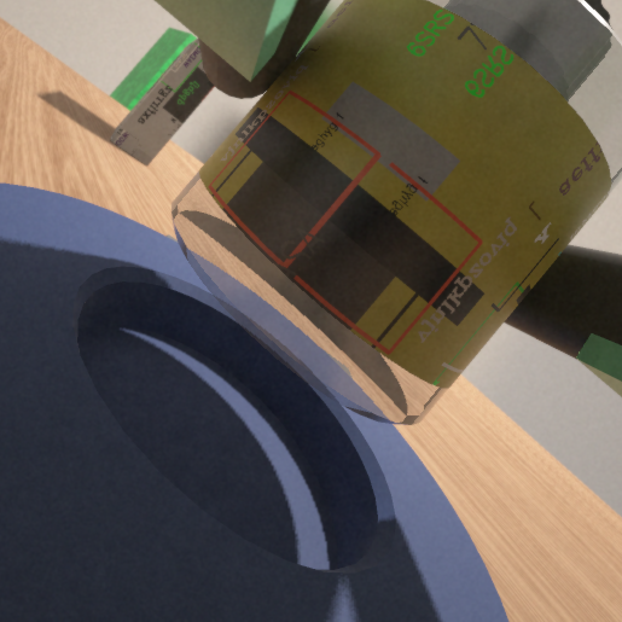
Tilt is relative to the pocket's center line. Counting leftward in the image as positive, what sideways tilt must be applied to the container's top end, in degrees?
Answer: 2°
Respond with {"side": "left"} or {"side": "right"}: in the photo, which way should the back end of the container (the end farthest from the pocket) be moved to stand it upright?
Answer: {"side": "left"}
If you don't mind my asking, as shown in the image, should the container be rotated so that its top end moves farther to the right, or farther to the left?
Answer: Its top end should move 2° farther to the left.
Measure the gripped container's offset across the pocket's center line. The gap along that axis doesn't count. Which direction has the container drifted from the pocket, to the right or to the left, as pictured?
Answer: It has drifted to the left.
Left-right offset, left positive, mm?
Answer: 2.2 mm
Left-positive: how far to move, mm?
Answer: -2.2 mm
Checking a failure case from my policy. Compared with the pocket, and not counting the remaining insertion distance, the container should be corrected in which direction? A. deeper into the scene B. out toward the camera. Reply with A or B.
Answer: B
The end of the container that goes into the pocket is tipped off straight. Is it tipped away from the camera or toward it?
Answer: away
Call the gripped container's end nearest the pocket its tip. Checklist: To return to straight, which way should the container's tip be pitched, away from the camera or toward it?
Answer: The tip should be pitched 4° toward the camera.
